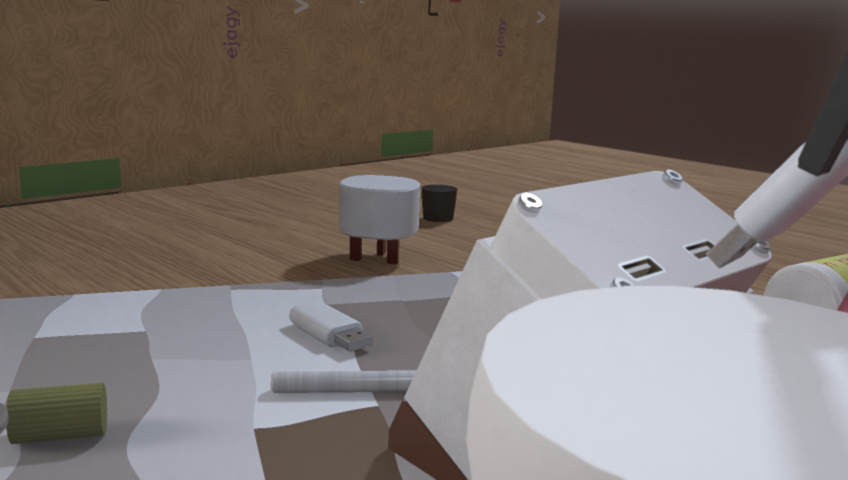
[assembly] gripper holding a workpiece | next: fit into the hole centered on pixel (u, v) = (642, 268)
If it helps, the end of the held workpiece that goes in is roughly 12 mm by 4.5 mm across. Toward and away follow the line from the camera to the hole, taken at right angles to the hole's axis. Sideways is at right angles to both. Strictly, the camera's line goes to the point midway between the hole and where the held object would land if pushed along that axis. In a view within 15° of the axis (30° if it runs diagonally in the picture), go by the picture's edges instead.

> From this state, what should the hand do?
Swing the workpiece's tail end 10.3 degrees to the left and 3.9 degrees away from the viewer, pivoting on its tip. Turn it 4.9 degrees clockwise, as seen from its tail end. Move the workpiece 14 mm to the left and 3 mm away from the viewer. Then slide it straight in.

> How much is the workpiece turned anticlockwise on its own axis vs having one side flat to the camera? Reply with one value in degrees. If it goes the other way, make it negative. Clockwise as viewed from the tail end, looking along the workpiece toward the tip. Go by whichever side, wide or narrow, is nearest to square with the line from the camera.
-7.8

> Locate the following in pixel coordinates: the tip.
(723, 255)

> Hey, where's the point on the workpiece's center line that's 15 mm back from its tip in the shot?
(769, 213)

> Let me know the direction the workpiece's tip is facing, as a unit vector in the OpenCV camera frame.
[-0.42, 0.64, 0.64]

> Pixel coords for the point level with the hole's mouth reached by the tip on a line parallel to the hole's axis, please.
(690, 304)
